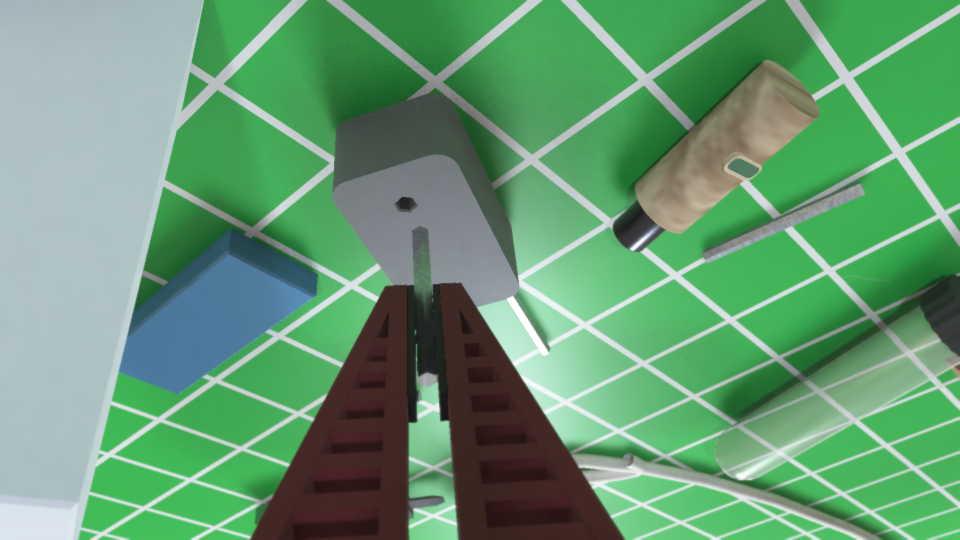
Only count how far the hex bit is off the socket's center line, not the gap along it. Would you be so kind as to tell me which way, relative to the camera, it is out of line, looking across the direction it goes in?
Toward the camera
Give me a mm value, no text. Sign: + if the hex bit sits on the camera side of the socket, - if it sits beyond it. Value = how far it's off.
1
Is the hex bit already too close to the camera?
Yes
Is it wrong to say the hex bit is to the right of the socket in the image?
No
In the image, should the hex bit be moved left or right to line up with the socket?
Left
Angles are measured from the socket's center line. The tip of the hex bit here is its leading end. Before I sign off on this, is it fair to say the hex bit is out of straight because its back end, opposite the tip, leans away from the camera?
No
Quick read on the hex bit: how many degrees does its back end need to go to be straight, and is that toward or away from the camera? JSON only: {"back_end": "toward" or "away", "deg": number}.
{"back_end": "away", "deg": 14}
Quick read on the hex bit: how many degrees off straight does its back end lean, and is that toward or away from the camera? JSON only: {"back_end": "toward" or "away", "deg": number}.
{"back_end": "toward", "deg": 14}
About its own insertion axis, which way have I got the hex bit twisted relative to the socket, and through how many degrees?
Clockwise, through 19 degrees.
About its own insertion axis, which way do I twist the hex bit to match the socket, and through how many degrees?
Counterclockwise, through 19 degrees.
